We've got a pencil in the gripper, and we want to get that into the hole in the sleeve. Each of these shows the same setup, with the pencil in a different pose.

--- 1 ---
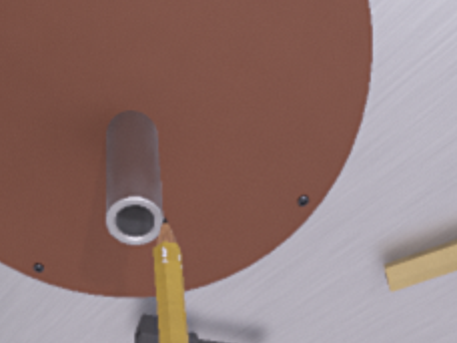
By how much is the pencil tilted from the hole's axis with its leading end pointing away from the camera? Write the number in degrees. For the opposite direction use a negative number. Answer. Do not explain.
-11.5

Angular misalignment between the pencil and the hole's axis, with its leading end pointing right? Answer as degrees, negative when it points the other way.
-0.8

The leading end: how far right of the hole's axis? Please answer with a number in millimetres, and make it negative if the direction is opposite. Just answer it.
8.7

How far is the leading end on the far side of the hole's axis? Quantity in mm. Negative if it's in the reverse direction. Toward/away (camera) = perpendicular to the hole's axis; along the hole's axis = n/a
-1.5
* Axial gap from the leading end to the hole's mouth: 0.2 mm

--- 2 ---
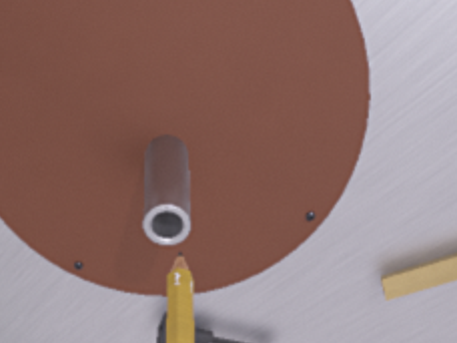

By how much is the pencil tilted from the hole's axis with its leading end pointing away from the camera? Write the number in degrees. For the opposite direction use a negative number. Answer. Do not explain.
0.2

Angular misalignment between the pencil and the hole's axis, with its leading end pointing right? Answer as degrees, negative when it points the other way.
0.6

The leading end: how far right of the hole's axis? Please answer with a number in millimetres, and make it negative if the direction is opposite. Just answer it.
4.3

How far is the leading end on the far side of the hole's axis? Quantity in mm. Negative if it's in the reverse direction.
-10.2
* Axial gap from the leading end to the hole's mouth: 25.2 mm
